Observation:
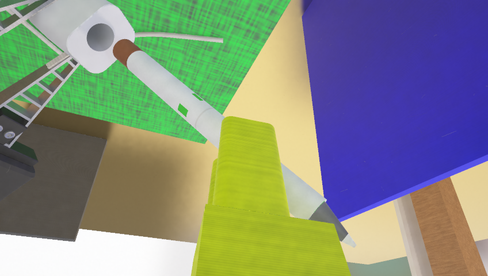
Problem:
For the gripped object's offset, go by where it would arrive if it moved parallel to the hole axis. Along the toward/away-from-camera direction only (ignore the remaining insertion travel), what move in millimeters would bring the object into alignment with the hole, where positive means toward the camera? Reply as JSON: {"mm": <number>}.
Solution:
{"mm": 6}
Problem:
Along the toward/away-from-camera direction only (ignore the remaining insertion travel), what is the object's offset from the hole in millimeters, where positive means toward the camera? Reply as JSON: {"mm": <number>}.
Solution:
{"mm": -6}
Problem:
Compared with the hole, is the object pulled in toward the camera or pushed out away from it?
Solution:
Pushed out
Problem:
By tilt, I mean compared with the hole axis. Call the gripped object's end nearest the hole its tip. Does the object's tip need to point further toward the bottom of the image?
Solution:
Yes
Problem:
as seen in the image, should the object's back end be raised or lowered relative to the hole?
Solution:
it should be raised.
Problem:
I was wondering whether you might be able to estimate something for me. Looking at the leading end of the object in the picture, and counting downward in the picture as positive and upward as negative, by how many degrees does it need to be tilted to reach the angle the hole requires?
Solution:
+4°
